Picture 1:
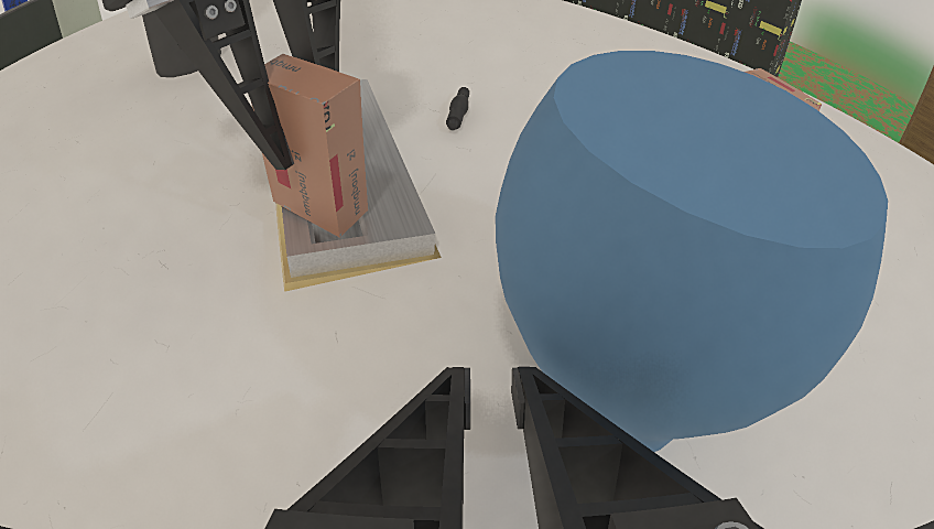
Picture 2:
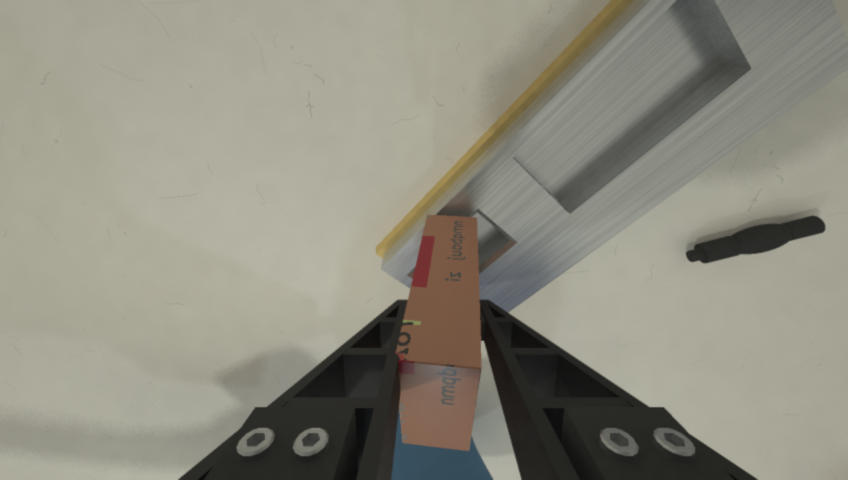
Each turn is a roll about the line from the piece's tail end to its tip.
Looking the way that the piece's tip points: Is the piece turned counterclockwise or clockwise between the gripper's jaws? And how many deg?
0 degrees
